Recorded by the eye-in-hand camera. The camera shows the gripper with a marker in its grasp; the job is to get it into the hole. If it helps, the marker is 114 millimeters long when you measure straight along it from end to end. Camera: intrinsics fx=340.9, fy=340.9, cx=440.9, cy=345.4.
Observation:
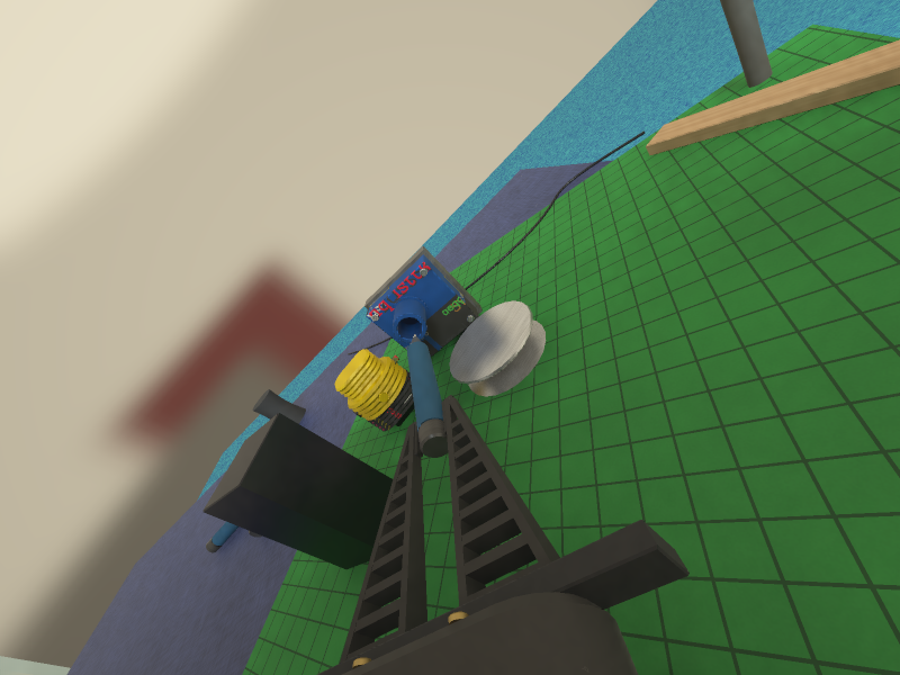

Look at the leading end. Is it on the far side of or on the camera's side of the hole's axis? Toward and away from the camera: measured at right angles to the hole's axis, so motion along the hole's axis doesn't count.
Far side
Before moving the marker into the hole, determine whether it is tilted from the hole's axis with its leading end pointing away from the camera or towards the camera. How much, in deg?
5 degrees away
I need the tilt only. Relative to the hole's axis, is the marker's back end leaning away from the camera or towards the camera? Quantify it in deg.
5 degrees towards
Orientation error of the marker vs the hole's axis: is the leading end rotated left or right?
Left
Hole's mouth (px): (409, 328)
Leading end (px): (414, 335)
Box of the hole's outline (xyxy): [397, 317, 422, 339]
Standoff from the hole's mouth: 0.30 cm
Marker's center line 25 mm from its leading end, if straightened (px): (414, 354)
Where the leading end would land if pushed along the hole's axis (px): (414, 333)
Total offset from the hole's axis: 0.54 cm
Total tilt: 7 degrees
